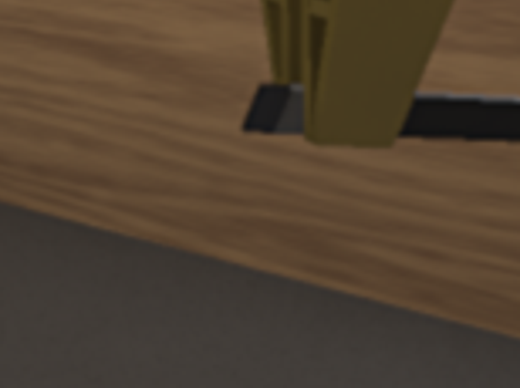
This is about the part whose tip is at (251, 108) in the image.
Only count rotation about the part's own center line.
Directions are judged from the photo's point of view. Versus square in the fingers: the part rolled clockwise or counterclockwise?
clockwise

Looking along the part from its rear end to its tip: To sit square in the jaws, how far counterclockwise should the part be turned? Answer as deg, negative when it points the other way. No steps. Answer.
-32

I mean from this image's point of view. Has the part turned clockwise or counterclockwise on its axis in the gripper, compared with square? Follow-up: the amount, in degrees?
32 degrees clockwise

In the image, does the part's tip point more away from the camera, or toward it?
toward
